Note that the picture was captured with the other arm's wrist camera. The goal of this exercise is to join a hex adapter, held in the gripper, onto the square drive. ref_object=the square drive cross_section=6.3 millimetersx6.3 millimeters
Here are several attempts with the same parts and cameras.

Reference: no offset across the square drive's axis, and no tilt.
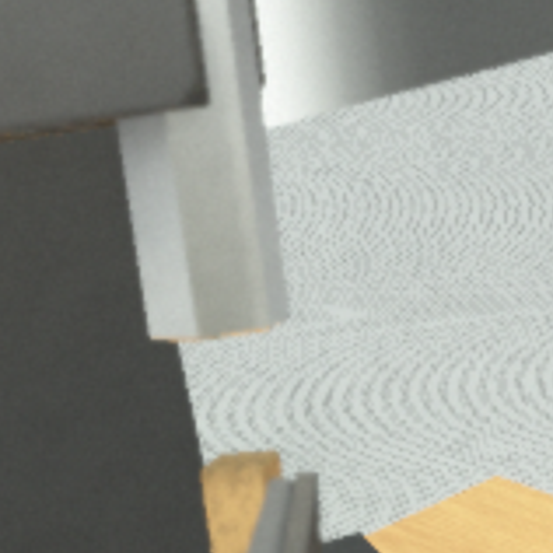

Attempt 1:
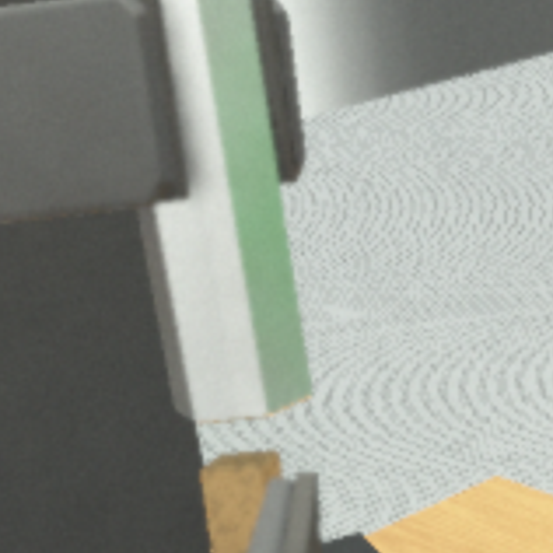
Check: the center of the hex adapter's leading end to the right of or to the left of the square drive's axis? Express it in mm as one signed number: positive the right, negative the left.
1.1

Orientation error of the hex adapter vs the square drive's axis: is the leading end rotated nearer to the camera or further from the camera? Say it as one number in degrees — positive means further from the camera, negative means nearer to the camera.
3

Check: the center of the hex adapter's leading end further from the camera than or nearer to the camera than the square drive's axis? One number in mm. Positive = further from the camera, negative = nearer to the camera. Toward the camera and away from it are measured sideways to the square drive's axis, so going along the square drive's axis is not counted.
-0.4

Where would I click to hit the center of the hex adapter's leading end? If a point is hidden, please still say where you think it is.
(244, 405)

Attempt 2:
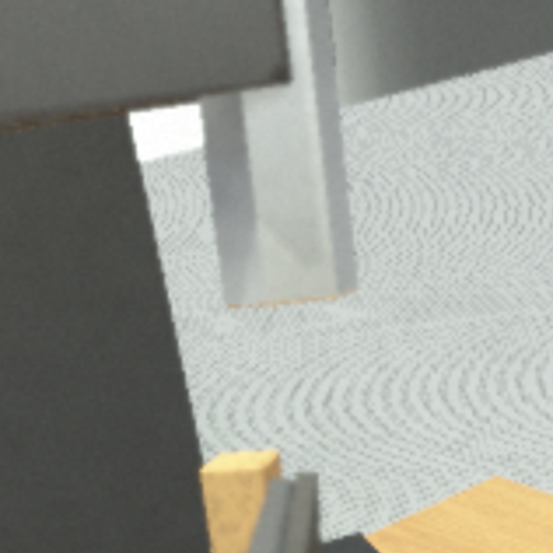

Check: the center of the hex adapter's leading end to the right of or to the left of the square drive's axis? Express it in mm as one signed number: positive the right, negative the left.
7.2

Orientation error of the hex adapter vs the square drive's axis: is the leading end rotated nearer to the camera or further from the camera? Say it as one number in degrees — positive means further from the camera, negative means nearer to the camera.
-3

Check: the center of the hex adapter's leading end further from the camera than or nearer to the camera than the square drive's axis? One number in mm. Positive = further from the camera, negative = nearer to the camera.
5.7

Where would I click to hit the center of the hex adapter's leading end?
(292, 299)

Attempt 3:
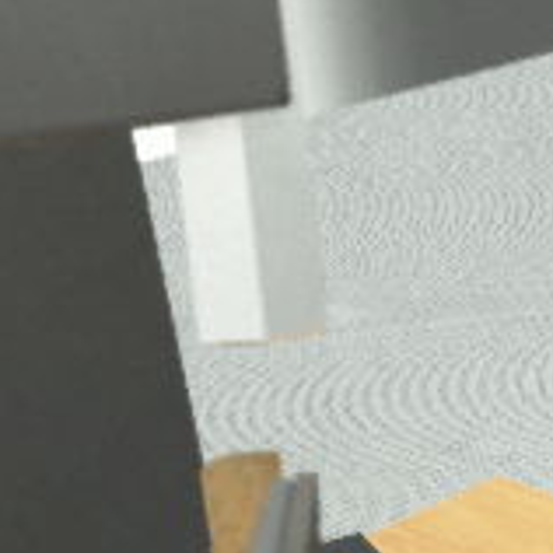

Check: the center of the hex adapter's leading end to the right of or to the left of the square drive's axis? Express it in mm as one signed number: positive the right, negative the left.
3.9

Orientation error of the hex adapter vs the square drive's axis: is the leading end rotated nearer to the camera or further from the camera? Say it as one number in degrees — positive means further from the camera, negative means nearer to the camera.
1

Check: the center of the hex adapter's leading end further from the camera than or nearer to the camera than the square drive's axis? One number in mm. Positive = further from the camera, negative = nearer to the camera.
-1.4

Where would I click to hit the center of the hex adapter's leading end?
(263, 333)

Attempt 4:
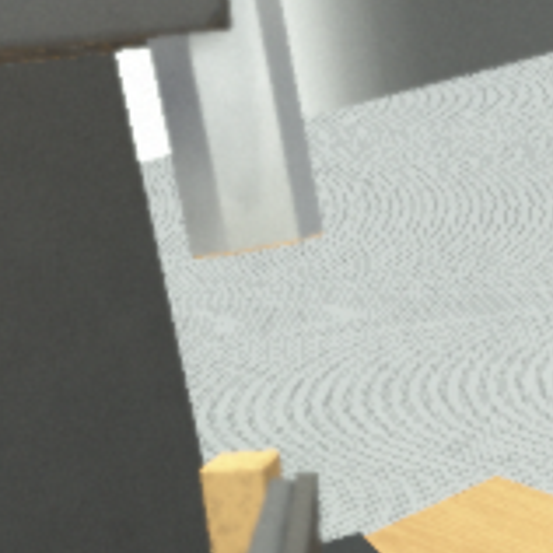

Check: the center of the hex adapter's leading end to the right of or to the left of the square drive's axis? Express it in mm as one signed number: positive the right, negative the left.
4.7

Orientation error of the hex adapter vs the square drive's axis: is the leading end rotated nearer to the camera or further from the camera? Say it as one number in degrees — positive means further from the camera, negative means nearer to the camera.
-2

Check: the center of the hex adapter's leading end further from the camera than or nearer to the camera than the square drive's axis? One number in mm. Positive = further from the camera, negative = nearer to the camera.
9.1

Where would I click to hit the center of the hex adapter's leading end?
(258, 247)

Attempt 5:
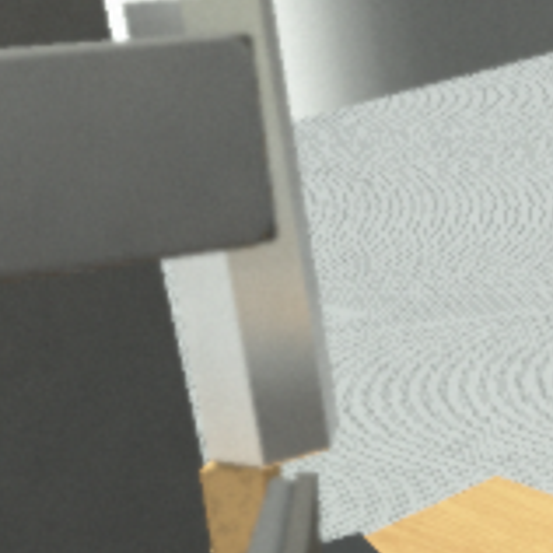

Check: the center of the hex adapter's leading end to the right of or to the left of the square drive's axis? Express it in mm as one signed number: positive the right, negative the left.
3.6

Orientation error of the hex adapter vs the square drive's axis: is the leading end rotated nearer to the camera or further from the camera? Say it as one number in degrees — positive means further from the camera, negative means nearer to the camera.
8

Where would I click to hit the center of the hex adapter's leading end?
(276, 443)
